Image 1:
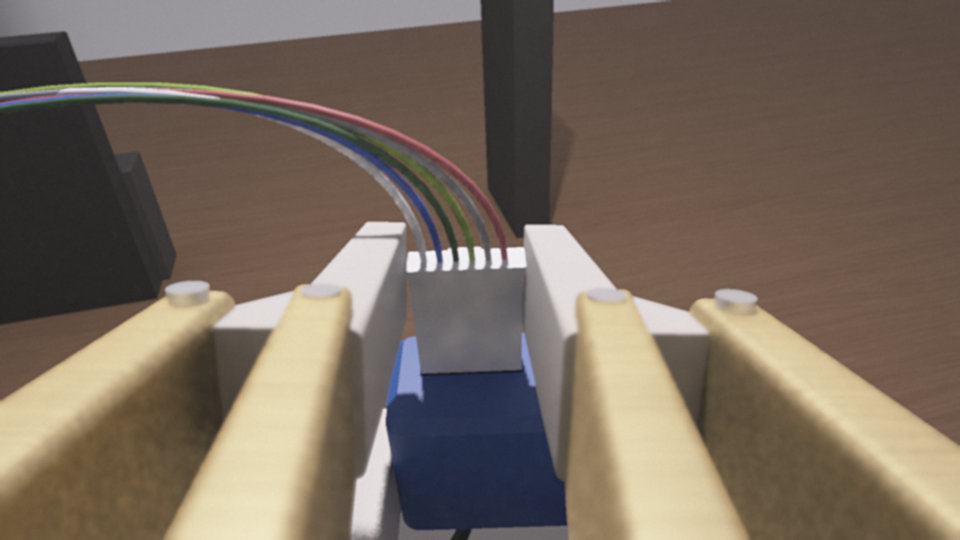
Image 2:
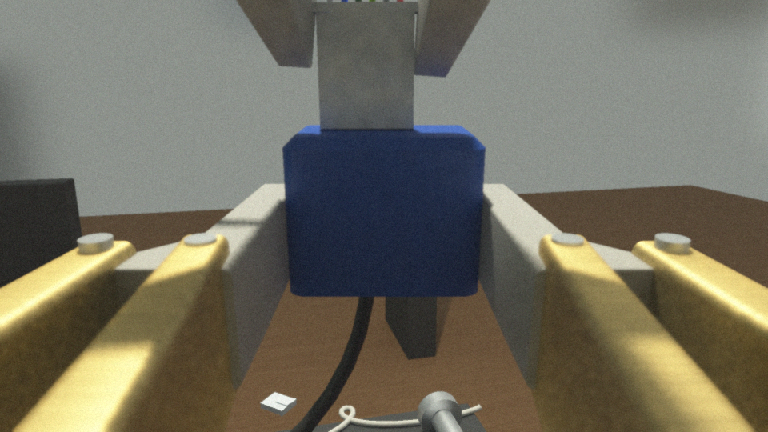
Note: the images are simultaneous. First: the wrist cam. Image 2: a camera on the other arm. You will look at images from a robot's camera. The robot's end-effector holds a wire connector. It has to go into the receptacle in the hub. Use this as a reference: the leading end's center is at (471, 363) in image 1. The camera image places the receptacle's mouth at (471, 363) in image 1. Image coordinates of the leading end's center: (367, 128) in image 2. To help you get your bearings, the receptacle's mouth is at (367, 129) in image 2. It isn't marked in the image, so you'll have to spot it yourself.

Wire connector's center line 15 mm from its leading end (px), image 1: (467, 308)
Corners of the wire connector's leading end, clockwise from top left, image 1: (422, 355), (520, 352), (522, 370), (420, 374)
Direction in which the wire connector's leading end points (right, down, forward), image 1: [0.04, 0.80, 0.59]
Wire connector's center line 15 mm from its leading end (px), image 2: (366, 60)
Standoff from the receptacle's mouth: 0.2 mm
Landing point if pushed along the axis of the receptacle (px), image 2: (367, 129)
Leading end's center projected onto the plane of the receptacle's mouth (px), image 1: (471, 363)

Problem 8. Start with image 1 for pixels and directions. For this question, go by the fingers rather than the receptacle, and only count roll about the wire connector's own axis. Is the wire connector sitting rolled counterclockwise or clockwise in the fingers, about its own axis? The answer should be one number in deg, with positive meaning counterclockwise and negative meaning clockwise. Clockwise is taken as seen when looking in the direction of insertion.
0
